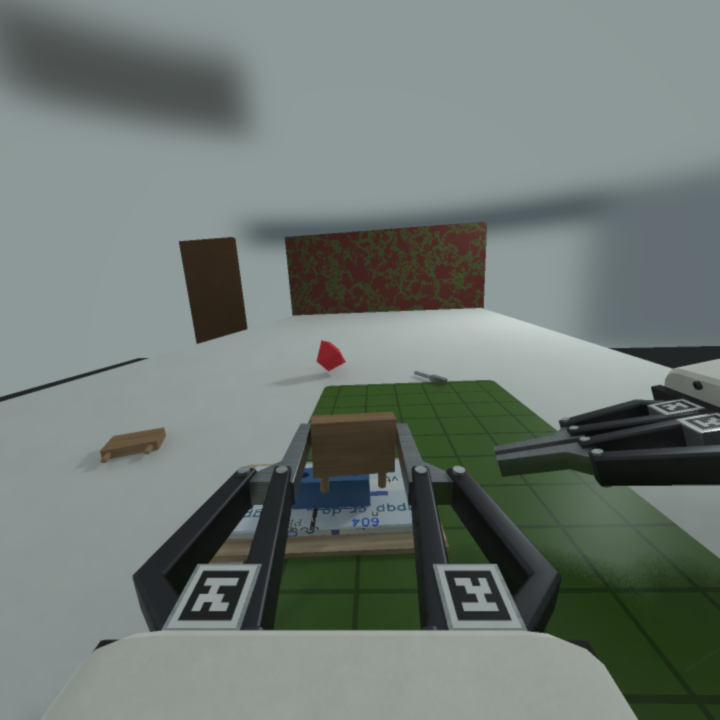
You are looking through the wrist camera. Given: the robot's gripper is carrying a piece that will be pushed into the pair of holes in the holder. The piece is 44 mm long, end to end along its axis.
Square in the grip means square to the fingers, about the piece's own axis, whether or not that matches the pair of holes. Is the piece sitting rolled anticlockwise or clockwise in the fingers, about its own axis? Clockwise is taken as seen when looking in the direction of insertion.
anticlockwise
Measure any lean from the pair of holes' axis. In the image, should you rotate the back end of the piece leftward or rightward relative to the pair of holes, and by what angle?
Leftward, 2.6°
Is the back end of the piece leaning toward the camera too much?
Yes
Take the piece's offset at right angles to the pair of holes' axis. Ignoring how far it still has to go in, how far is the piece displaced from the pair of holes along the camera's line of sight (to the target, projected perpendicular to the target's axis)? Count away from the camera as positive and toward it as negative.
-21 mm
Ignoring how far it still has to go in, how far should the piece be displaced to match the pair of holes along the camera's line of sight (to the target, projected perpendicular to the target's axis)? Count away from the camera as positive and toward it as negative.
+21 mm
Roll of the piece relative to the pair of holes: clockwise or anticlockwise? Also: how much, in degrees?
anticlockwise, 6.9°
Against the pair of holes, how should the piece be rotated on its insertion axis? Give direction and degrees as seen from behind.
Clockwise 6.9°
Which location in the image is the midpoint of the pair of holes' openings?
[330, 473]
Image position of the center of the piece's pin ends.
[353, 488]
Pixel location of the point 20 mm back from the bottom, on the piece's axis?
[353, 457]
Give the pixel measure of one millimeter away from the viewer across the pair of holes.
0.9
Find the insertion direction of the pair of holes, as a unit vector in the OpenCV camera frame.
[0.05, 0.97, 0.23]
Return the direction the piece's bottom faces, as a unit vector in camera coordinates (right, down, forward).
[0.00, 0.96, 0.28]
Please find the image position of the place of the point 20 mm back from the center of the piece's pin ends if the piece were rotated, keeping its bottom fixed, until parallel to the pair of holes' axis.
[351, 456]
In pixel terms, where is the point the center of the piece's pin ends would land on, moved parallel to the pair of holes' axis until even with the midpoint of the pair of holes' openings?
[354, 492]
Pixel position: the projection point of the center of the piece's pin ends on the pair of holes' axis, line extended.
[330, 470]
